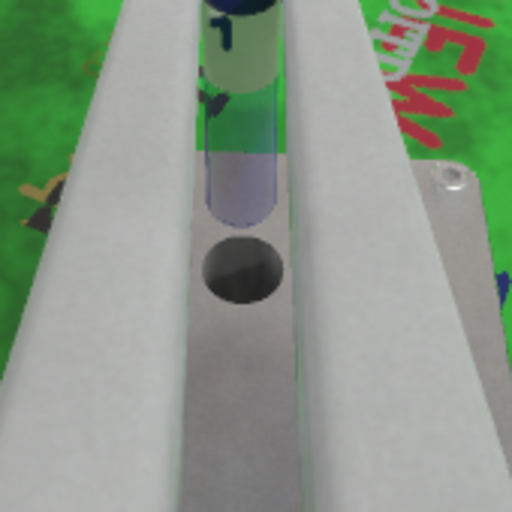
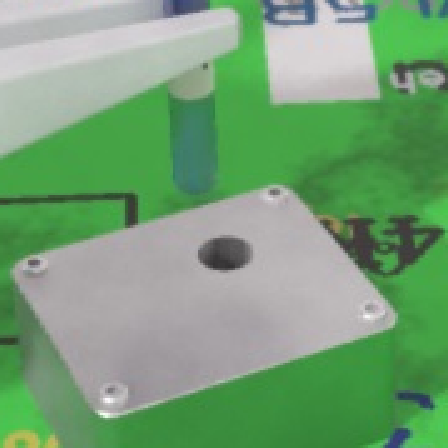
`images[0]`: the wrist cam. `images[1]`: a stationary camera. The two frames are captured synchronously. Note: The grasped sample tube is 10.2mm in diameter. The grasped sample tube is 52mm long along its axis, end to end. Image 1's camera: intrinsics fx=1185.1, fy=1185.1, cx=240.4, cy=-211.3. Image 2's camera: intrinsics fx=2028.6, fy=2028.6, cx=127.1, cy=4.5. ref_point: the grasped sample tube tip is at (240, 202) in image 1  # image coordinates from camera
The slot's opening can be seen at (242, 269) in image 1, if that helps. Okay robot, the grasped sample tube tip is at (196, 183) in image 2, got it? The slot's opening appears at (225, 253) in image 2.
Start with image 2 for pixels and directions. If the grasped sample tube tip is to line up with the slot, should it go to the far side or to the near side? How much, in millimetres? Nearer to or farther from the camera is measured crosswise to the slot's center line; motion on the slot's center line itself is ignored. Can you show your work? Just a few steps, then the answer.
Image 2: leading end at (196, 183), slot at (225, 253)
Image 1: leading end at (240, 202), slot at (242, 269)
Let g be the gap along the axis, d the offset away from image 2's camera, and s the offset to the right in image 2
s ≈ -6.0 mm
In image 2 it looks 16.0 mm out along the axis: 0.8 g + 0.61 d = 16.0
In image 1 it looks -0.3 mm across the axis (right is positive): -0.9 d + 0.43 s = -0.3
Solving: g = 21.9 mm, d = -2.5 mm
Answer: 2.5 mm to the far side
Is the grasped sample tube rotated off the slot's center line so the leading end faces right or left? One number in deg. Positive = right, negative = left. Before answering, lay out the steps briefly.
Leading end at (196, 183)
30 mm back along its center line: (190, 71)
If it were straight, that would be at (190, 71)
The difference has a component of 0.0 px left
At about 4.57 px/mm, that's 0.0 / 4.57 = 0.0 mm
Its rear end leans asin(0.0 / 30) = 0° that way
Answer: 0
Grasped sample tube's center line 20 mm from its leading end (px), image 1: (240, 99)
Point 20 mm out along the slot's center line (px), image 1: (242, 178)
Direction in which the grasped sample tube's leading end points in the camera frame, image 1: [0.00, 0.88, 0.48]
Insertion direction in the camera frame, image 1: [0.00, 0.88, 0.48]
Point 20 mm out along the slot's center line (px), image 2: (222, 183)
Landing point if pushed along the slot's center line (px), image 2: (200, 261)
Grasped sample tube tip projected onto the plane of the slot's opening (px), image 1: (240, 303)
